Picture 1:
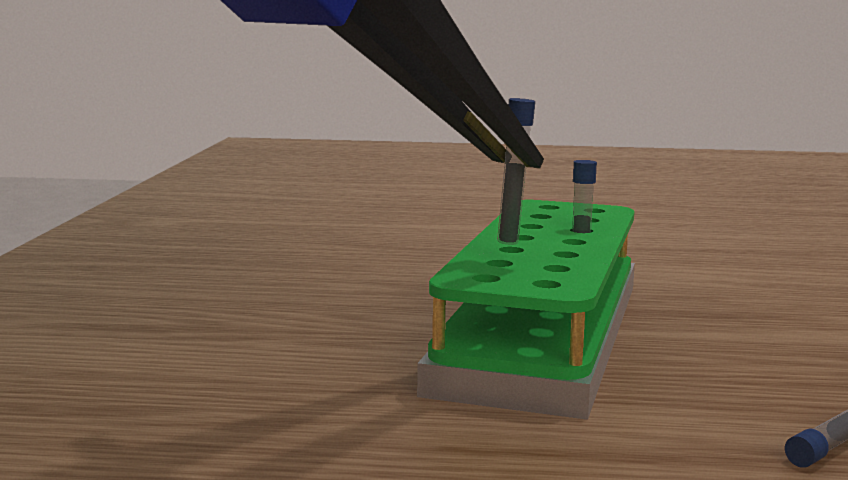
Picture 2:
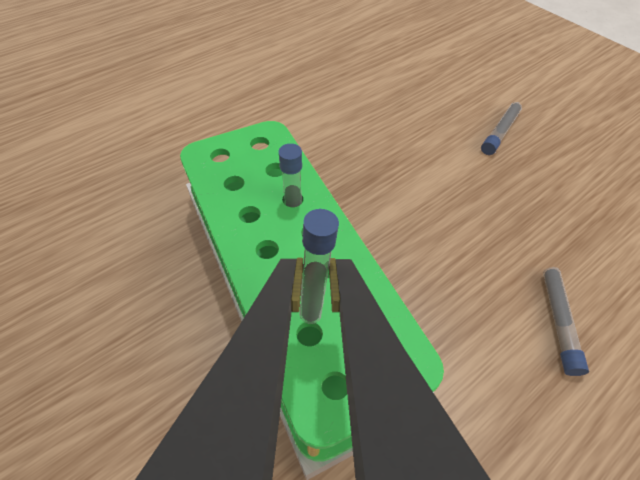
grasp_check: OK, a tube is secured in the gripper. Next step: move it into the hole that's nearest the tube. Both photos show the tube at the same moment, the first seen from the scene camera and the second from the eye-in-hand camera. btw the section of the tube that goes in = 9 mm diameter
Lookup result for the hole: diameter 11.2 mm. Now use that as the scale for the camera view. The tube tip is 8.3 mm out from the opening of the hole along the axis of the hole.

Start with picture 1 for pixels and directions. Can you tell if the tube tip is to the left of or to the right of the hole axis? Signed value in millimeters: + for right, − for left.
3.0

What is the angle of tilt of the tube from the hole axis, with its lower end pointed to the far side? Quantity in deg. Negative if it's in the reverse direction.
0.9

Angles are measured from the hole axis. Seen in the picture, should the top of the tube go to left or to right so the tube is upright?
left

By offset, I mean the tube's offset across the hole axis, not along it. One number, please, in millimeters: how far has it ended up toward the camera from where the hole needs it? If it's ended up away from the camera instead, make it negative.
-3.4 mm

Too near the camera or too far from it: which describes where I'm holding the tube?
Too far from it.
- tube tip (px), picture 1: (507, 242)
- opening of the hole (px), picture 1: (499, 263)
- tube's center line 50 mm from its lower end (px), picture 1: (519, 123)
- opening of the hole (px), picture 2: (309, 333)
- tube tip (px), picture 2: (310, 315)
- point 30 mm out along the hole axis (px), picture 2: (308, 299)
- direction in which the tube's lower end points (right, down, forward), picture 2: [-0.07, 0.61, 0.79]
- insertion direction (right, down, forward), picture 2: [-0.01, 0.59, 0.81]
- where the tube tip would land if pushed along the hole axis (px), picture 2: (310, 323)
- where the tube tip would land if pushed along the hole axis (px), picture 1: (506, 261)
